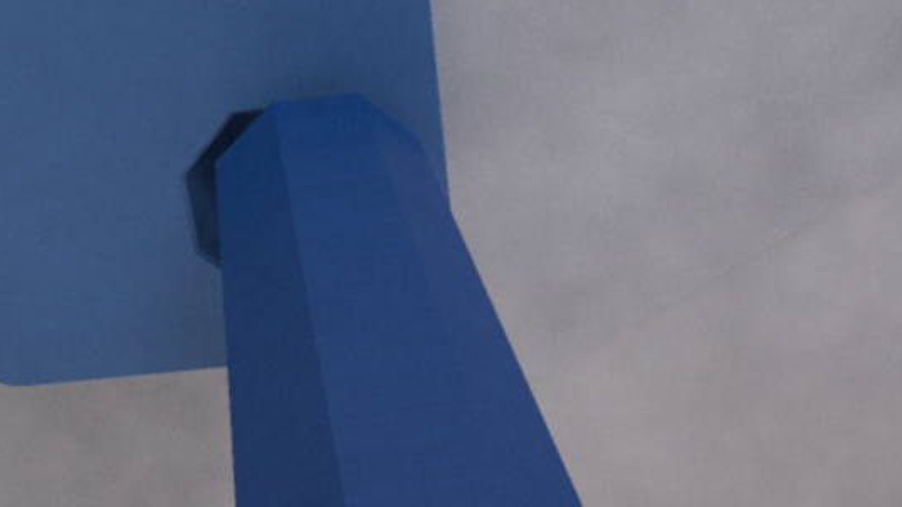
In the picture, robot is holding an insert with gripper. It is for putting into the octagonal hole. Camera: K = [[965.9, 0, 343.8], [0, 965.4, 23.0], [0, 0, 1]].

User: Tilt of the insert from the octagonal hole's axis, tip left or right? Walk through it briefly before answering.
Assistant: Tip at [319, 183]
50 mm back along its center line: [368, 388]
If it were straight, that would be at [306, 377]
The difference has a component of 63.2 px right
At about 7.62 px/mm, that's 63.2 / 7.62 = 8.3 mm
Its rear end leans asin(8.3 / 50) = 10° that way, so its tip points left
=> Left
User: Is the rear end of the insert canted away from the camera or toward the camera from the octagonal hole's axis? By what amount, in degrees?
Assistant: Away, 2 deg
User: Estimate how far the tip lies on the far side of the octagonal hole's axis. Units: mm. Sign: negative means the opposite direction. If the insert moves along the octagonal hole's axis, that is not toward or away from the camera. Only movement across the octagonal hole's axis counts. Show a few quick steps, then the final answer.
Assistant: Tip at [319, 183], octagonal hole at [293, 204]
Gap along the axis ≈ 3.2 mm
Pushed straight in, it lands at [320, 174]
Its miss has a component of 32.0 px toward the camera
Scale that way ≈ 4.78 px/mm
Offset = 32.0 / 4.78 = 6.7 mm
=> -6.7
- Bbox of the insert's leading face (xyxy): [223, 97, 411, 263]
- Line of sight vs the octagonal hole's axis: 31 deg
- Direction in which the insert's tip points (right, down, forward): [-0.15, -0.39, 0.91]
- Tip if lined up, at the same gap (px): [292, 213]
